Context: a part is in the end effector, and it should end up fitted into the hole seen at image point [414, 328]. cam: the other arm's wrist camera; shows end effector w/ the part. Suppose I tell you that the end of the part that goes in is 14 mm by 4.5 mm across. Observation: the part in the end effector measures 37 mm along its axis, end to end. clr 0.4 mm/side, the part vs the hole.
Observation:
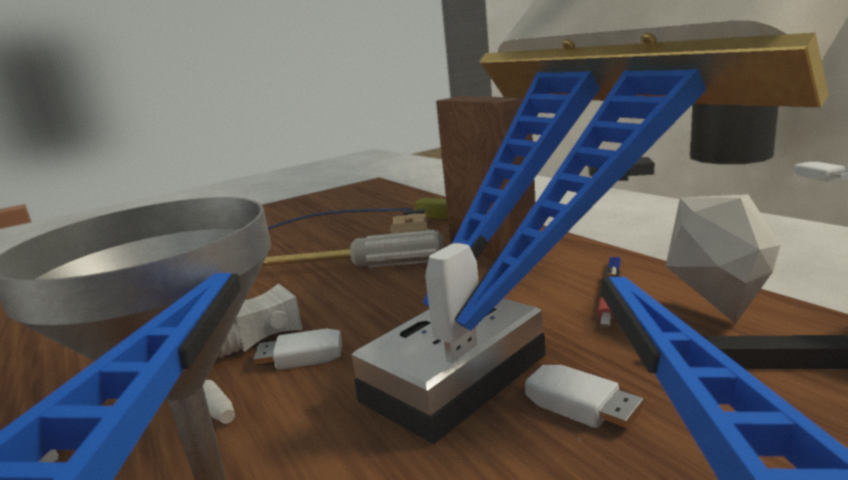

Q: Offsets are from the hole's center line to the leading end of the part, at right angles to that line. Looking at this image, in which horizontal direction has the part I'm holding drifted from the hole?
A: To the right.
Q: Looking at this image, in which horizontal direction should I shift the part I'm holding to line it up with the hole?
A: To the left.
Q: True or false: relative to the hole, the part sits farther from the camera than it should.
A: False
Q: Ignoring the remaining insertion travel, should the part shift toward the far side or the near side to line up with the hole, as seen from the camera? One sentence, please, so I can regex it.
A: It should shift toward the far side.
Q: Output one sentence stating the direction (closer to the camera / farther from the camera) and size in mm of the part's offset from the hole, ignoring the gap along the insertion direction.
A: The part is 26.2 mm closer to the camera.
